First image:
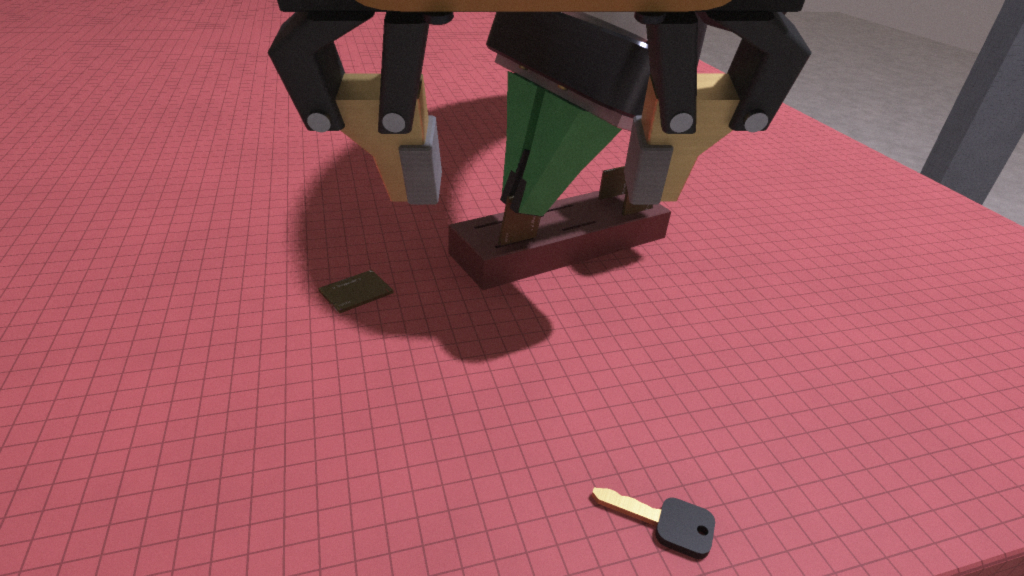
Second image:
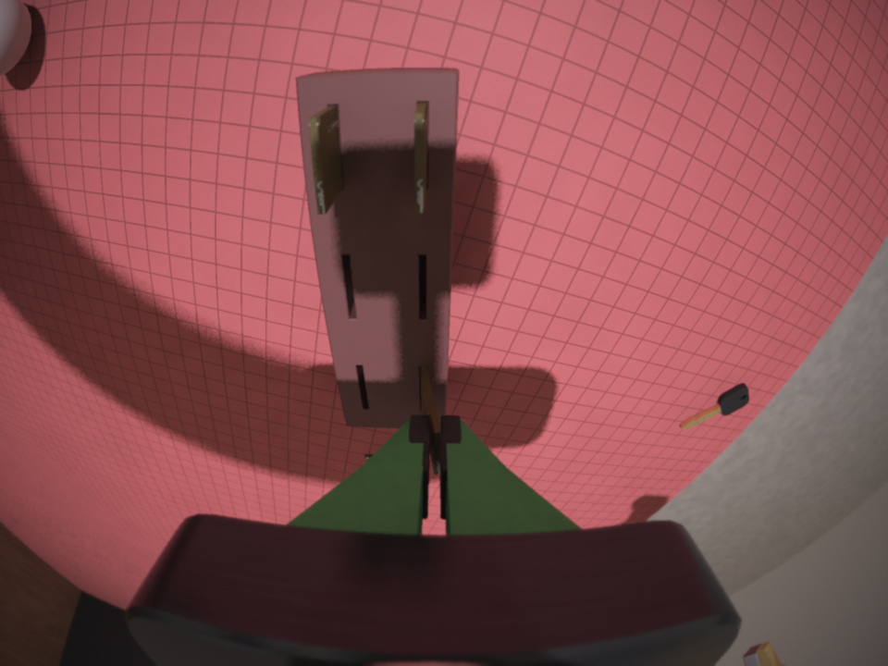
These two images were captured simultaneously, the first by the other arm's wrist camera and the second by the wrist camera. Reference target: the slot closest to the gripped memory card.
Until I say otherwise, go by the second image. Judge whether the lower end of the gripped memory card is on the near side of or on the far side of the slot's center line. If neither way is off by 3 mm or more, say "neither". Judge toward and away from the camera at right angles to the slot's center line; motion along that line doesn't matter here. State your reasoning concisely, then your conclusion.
The second image: leading end at (423, 387), slot at (423, 390)
The first image: leading end at (517, 240), slot at (514, 241)
Let g be the gap along the axis, d the offset away from the second image's camera, and s the offset to the right in the second image
s ≈ 0.0 mm
In the second image it looks -1.0 mm out along the axis: 0.72 g + 0.7 d = -1.0
In the first image it looks 0.9 mm out along the axis: 0.86 g - 0.26 d - 0.44 s = 0.9
Solving: g = 0.5 mm, d = -1.9 mm
=> neither
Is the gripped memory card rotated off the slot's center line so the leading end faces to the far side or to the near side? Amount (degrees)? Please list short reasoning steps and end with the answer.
Leading end at (423, 387)
30 mm back along its center line: (436, 450)
If it were straight, that would be at (420, 451)
The difference has a component of 1.3 px to the near side
At about 1.75 px/mm, that's 1.3 / 1.75 = 0.7 mm
Its rear end leans asin(0.7 / 30) = 1° that way, so its leading end points to the far side
=> 1 deg to the far side
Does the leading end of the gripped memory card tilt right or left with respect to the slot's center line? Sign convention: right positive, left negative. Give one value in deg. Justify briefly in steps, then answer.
Leading end at (423, 387)
30 mm back along its center line: (436, 450)
If it were straight, that would be at (420, 451)
The difference has a component of 15.6 px right
At about 3.02 px/mm, that's 15.6 / 3.02 = 5.2 mm
Its rear end leans asin(5.2 / 30) = 10° that way, so its leading end points left
=> -10
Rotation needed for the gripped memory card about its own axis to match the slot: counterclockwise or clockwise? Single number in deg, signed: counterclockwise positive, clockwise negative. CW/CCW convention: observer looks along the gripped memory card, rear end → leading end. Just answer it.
0
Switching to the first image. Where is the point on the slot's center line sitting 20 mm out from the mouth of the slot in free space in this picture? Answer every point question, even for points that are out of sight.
(516, 210)
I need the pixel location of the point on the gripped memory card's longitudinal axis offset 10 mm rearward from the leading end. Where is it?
(520, 226)
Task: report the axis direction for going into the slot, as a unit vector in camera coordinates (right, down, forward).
[-0.06, 0.82, 0.57]
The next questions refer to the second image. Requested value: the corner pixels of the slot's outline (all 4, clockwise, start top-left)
(419, 367), (426, 367), (426, 411), (420, 411)
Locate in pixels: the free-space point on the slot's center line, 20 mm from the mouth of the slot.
(421, 431)
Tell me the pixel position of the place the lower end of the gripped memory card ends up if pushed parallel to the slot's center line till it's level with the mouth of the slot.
(423, 387)
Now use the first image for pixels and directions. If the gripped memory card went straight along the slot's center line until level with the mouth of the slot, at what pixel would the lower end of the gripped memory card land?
(517, 241)
